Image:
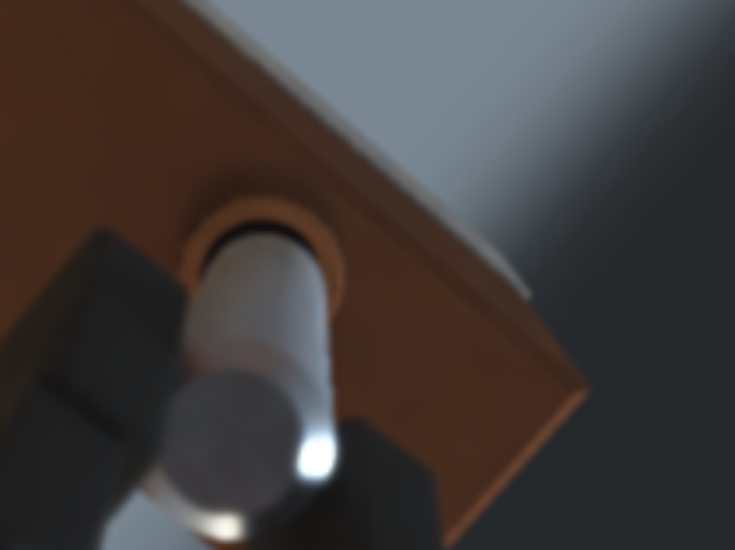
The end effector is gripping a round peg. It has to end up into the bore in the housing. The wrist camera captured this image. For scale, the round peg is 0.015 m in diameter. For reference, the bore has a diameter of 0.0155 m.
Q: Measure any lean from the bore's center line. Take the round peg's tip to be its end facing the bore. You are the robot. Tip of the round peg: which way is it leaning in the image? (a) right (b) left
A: a

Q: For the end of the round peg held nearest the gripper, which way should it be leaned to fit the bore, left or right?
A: right

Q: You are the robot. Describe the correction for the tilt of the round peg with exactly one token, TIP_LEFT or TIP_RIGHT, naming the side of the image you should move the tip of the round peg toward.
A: TIP_LEFT

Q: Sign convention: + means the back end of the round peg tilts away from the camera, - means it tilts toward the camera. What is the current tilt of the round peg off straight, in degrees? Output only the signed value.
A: -9.3
